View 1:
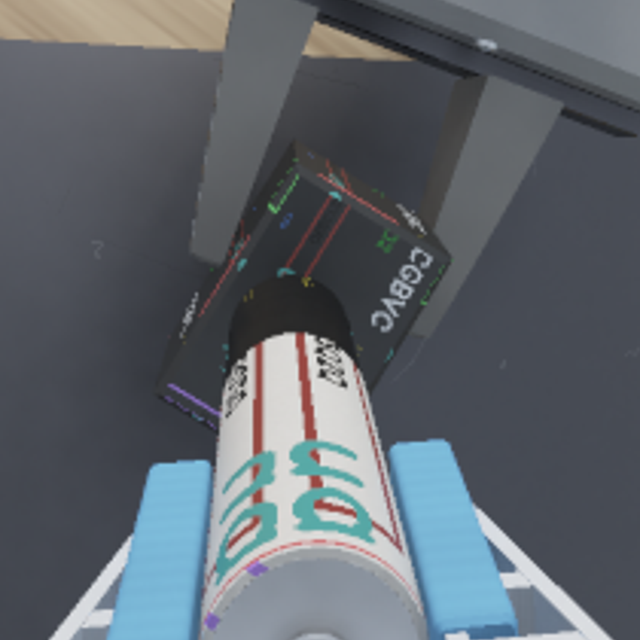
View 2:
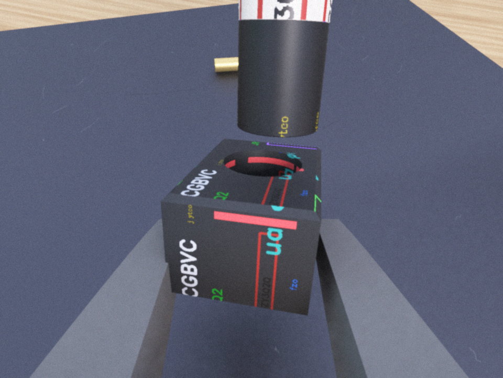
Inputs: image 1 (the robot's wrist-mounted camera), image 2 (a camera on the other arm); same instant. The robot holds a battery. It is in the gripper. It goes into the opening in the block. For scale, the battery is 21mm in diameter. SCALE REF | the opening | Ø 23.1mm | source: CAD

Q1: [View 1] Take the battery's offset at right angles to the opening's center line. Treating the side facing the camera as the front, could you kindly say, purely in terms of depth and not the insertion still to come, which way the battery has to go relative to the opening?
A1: Toward the back
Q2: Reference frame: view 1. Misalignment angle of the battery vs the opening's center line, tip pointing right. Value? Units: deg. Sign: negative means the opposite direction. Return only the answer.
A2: -1
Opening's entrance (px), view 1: (291,342)
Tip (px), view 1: (289,334)
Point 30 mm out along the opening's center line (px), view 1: (295,427)
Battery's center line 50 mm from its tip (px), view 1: (303,519)
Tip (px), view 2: (277,127)
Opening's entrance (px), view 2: (262,162)
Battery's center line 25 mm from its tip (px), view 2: (283,21)
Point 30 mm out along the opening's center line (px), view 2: (269,51)
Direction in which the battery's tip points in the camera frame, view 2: [-0.03, 0.91, 0.41]
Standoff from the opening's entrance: 11.8 mm
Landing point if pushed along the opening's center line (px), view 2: (274,169)
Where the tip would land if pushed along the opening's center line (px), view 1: (287,308)
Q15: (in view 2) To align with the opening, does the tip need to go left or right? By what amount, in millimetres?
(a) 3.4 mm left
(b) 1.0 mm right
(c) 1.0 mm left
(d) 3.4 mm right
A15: a
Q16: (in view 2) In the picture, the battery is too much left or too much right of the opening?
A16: Too much right
